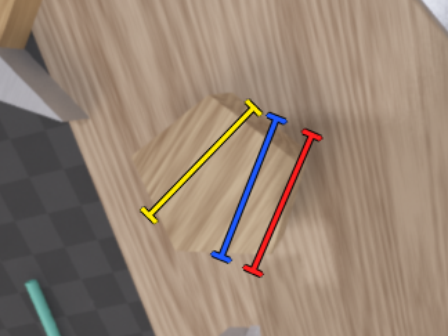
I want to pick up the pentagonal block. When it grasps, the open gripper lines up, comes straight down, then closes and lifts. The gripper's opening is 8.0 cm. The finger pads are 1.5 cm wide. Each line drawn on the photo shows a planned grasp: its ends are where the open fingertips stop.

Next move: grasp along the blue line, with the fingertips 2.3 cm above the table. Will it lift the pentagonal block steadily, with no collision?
Yes
